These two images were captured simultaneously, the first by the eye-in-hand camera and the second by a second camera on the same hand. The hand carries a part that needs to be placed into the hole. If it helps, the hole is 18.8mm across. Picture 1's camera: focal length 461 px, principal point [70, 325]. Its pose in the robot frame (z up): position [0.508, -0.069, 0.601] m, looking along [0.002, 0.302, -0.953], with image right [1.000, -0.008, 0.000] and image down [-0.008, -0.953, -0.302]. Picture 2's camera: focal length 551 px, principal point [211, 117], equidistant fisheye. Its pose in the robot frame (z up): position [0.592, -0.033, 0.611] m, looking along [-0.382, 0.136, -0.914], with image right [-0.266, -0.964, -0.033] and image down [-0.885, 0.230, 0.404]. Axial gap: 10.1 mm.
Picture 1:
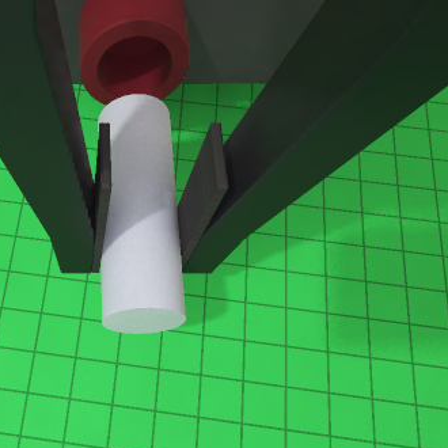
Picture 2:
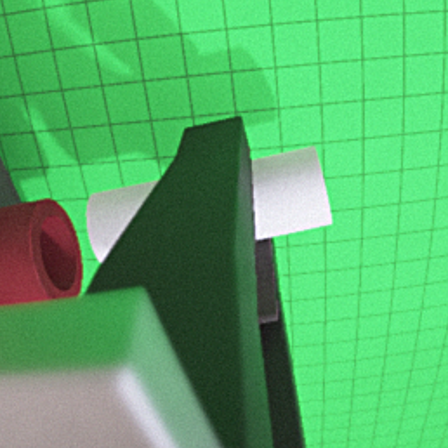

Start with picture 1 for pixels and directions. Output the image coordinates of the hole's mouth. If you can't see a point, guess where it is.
[134, 69]
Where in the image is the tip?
[133, 121]
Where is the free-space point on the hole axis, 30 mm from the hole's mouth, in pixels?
[140, 171]
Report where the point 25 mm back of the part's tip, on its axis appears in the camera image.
[137, 206]
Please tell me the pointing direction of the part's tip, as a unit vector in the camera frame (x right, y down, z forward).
[0.00, -0.95, 0.30]
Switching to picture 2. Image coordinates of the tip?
[102, 229]
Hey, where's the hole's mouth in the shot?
[59, 252]
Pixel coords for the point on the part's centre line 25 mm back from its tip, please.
[200, 210]
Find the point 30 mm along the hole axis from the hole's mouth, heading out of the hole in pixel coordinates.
[177, 231]
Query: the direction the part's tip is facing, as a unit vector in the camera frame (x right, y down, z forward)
[-0.97, 0.22, 0.13]
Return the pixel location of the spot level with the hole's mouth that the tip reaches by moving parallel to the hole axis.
[65, 236]
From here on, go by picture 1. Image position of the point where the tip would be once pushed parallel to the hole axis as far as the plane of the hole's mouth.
[131, 90]
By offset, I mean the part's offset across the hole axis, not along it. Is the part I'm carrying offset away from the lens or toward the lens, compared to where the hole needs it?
It's offset away from the lens.
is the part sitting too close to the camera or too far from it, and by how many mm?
too far from the camera, 6.6 mm
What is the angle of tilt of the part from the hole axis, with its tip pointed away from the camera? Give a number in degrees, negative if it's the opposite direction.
0
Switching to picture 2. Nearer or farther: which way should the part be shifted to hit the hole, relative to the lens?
Nearer
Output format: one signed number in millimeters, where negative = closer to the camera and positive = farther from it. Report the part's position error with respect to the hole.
5.5
